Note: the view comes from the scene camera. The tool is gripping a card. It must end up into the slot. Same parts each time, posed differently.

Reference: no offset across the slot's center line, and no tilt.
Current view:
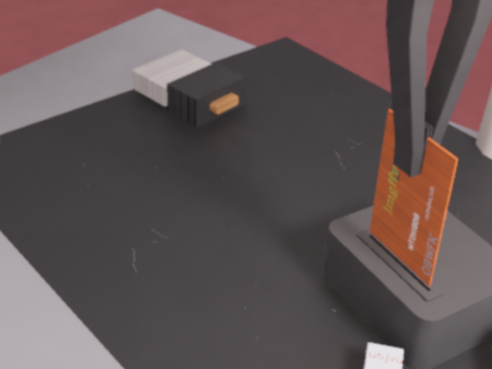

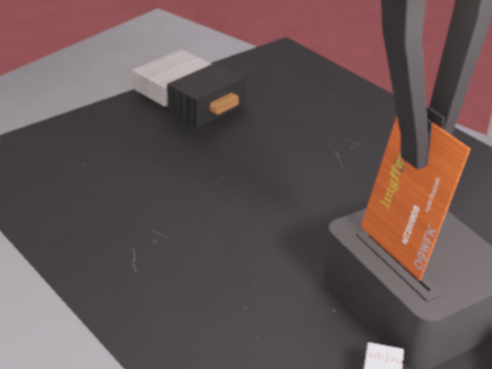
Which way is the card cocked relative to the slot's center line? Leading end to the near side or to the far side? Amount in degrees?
Near side, 8°

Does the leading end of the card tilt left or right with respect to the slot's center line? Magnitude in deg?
Left, 8°

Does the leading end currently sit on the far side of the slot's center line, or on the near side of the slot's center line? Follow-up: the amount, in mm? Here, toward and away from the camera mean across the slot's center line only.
Far side, 6 mm

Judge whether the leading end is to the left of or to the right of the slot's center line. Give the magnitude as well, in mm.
Left, 6 mm

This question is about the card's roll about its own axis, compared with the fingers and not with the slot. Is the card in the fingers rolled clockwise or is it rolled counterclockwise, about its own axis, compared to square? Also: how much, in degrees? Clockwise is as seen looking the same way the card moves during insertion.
0°

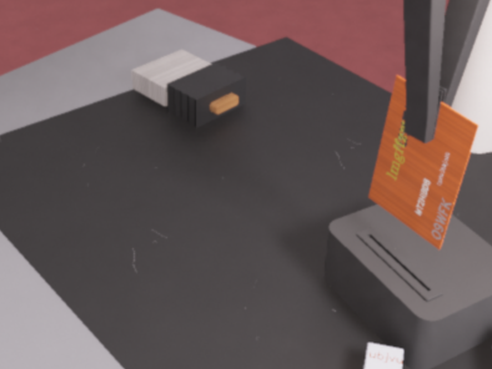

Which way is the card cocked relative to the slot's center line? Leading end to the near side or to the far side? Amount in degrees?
Far side, 3°

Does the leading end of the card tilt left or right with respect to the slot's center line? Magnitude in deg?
Left, 4°

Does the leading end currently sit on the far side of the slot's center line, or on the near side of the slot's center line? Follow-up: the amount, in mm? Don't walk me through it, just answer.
Far side, 8 mm

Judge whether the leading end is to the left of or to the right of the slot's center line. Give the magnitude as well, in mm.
Left, 1 mm

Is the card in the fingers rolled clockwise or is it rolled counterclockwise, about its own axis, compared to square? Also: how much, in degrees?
0°

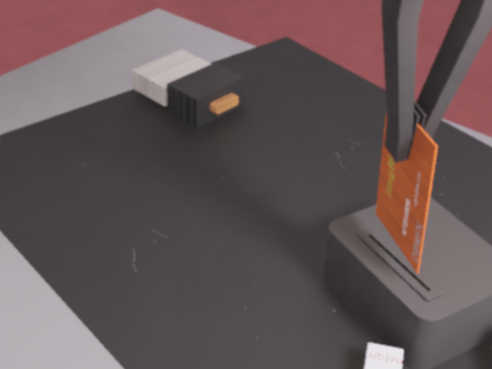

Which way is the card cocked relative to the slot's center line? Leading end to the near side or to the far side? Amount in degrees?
Far side, 2°

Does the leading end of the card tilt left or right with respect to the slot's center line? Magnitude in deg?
Right, 2°

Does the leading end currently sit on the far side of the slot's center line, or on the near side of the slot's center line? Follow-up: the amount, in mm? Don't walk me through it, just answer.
Far side, 2 mm

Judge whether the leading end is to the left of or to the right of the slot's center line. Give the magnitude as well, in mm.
Left, 3 mm

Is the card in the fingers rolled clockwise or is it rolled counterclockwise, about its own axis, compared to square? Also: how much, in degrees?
0°

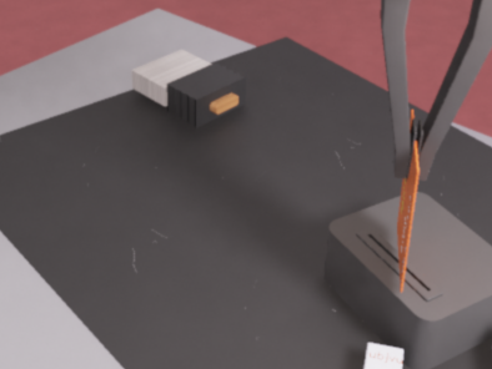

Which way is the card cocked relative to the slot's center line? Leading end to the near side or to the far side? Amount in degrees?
Far side, 4°

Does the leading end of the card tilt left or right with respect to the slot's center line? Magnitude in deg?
Right, 2°

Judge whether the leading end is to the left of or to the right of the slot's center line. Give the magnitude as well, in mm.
0 mm

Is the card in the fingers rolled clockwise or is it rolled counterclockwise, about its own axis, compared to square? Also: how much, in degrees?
0°

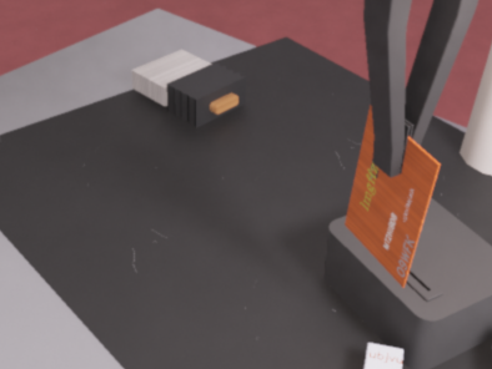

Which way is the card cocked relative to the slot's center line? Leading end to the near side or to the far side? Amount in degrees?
Far side, 4°

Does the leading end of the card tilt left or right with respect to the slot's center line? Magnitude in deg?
Left, 4°

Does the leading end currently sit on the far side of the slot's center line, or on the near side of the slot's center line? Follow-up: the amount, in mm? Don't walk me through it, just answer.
Near side, 15 mm

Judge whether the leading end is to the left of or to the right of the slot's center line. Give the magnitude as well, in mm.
Left, 14 mm

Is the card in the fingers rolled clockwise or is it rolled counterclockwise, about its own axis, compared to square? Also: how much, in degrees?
0°

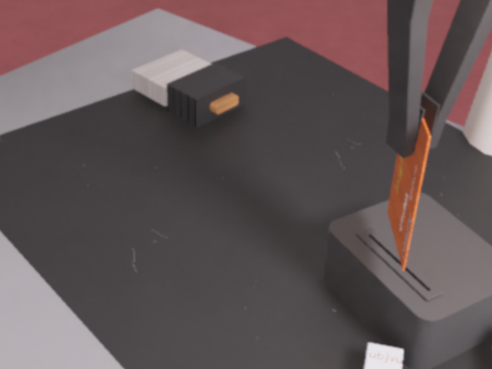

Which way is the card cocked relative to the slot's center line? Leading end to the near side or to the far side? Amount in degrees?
Near side, 2°

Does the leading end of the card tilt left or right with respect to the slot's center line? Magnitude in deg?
0°

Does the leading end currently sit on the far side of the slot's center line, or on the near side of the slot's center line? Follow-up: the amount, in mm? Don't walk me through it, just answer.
Far side, 2 mm

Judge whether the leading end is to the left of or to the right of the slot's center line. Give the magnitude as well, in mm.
Left, 4 mm

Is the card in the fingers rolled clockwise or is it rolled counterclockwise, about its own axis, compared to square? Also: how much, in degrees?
Clockwise, 30°

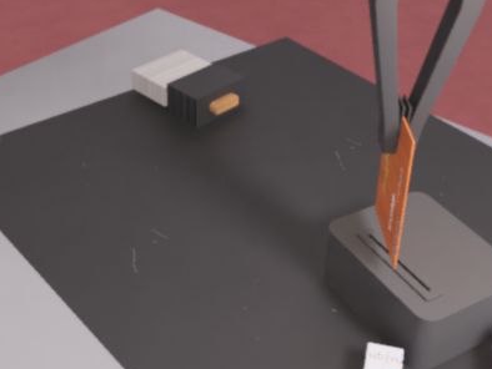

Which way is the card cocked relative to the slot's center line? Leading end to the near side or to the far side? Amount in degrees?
Far side, 1°

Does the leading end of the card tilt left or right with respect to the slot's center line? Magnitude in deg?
Right, 1°

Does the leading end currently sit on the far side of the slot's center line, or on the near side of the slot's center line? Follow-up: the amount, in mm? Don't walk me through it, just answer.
Far side, 10 mm

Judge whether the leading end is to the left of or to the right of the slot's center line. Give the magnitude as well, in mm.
Left, 10 mm

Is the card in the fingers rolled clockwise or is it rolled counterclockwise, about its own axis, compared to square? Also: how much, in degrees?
0°
